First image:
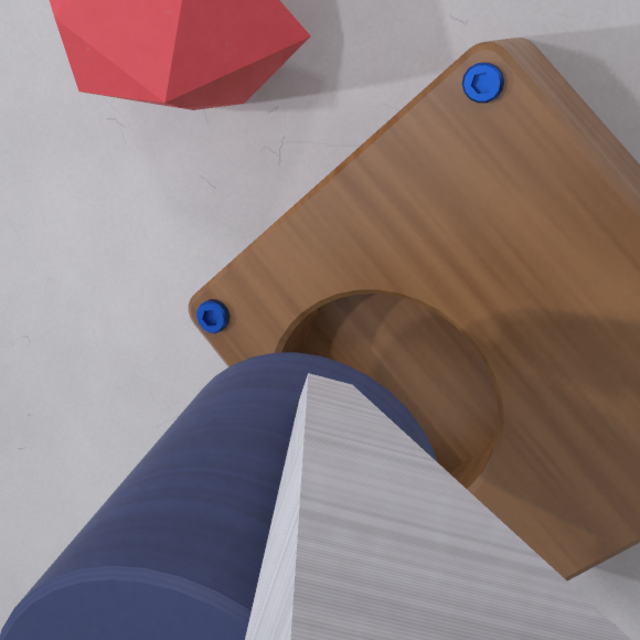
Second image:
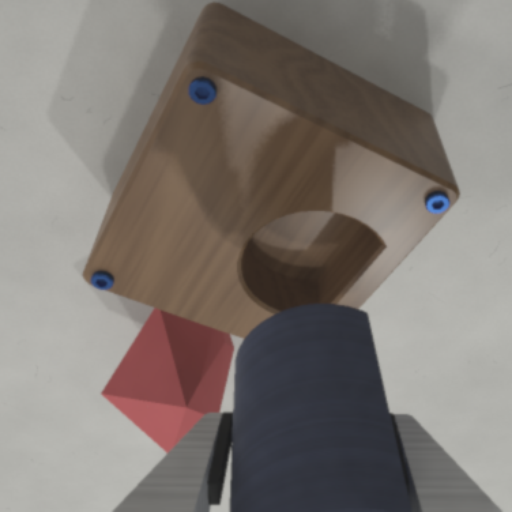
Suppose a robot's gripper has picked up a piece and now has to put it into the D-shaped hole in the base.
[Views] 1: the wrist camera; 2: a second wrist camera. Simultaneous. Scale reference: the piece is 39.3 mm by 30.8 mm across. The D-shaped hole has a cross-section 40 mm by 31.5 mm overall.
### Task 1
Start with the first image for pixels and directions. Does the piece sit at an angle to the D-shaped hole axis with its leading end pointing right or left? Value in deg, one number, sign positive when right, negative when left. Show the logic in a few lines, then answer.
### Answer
Leading end at [307, 475]
30 mm back along its center line: [233, 617]
If it were straight, that would be at [215, 597]
The difference has a component of 17.8 px right
At about 8.21 px/mm, that's 17.8 / 8.21 = 2.2 mm
Its back end leans asin(2.2 / 30) = 4° that way, so its leading end points left
Answer: -4
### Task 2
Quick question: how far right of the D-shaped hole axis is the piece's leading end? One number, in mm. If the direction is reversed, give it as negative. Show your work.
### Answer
Leading end at [307, 475], D-shaped hole at [379, 406]
Gap along the axis ≈ 28.3 mm
Pushed straight in, it lands at [364, 399]
Its miss has a component of 15.6 px left
Scale that way ≈ 5.65 px/mm
Offset = 15.6 / 5.65 = 2.8 mm
Answer: -2.8
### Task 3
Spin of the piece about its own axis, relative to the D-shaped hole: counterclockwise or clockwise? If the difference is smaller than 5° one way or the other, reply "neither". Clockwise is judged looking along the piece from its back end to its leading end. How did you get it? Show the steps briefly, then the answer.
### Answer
Across its leading end, its midline runs from [191, 424] to [430, 528]
Matched to the D-shaped hole, that would run from [221, 378] to [393, 571]
So it's rolled about 30° counterclockwise
Answer: counterclockwise
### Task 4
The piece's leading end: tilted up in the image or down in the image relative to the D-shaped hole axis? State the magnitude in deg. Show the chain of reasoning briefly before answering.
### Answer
Leading end at [307, 475]
30 mm back along its center line: [233, 617]
If it were straight, that would be at [215, 597]
The difference has a component of 16.9 px down in the image
At about 7.73 px/mm, that's 16.9 / 7.73 = 2.2 mm
Its back end leans asin(2.2 / 30) = 4° that way, so its leading end points up in the image
Answer: 4° up
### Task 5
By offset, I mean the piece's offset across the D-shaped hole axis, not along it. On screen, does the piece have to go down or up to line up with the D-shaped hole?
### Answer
Down
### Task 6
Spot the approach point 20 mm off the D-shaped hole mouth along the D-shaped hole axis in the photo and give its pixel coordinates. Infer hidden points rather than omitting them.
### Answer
[343, 458]
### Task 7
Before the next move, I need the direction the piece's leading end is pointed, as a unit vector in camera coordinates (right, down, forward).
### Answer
[0.31, -0.28, 0.91]
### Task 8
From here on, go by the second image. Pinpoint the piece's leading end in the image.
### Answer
[317, 362]
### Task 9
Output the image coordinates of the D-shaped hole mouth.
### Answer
[314, 270]
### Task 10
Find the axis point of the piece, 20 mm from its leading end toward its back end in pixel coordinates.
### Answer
[325, 435]
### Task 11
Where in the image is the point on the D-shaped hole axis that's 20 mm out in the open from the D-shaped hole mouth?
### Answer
[316, 327]
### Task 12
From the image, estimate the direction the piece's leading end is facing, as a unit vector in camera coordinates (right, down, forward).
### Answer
[-0.06, -0.52, 0.85]
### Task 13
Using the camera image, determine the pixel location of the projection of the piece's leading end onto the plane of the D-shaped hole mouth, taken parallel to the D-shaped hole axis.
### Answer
[313, 277]
